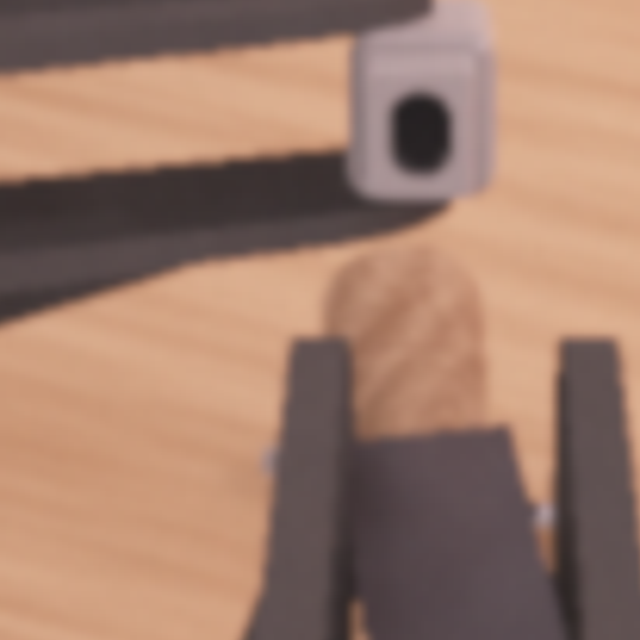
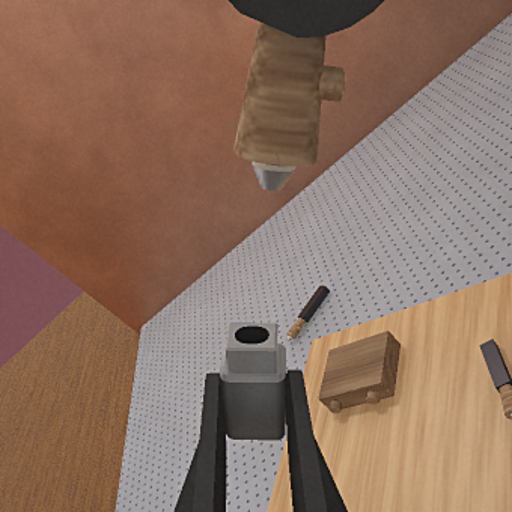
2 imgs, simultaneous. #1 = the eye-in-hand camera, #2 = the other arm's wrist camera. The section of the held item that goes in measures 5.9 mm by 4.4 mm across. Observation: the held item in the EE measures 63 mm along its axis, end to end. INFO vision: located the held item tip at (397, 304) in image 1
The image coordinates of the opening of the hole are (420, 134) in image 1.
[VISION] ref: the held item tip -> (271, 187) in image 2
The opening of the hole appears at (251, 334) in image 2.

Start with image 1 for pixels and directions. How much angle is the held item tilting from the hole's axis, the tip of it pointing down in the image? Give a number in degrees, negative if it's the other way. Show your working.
Tip at (397, 304)
30 mm back along its center line: (444, 576)
If it were straight, that would be at (381, 490)
The difference has a component of 89.6 px down in the image
At about 21.21 px/mm, that's 89.6 / 21.21 = 4.2 mm
Its back end leans asin(4.2 / 30) = 8° that way, so its tip points up in the image
=> -8
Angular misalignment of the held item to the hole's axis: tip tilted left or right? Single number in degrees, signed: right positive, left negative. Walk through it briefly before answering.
Tip at (397, 304)
30 mm back along its center line: (444, 576)
If it were straight, that would be at (381, 490)
The difference has a component of 61.7 px right
At about 22.59 px/mm, that's 61.7 / 22.59 = 2.7 mm
Its back end leans asin(2.7 / 30) = 5° that way, so its tip points left
=> -5
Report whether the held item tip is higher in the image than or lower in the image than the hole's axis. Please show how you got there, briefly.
Tip at (397, 304), hole at (420, 134)
Gap along the axis ≈ 28.6 mm
Pushed straight in, it lands at (407, 189)
Its miss has a component of 55.5 px down in the image
Scale that way ≈ 14.44 px/mm
Offset = 55.5 / 14.44 = 3.8 mm
=> Lower
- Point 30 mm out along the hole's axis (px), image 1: (413, 244)
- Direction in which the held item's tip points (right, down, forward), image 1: [-0.09, -0.38, 0.92]
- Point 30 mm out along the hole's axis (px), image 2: (243, 174)
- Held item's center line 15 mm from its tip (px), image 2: (286, 70)
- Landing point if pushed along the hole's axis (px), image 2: (273, 338)
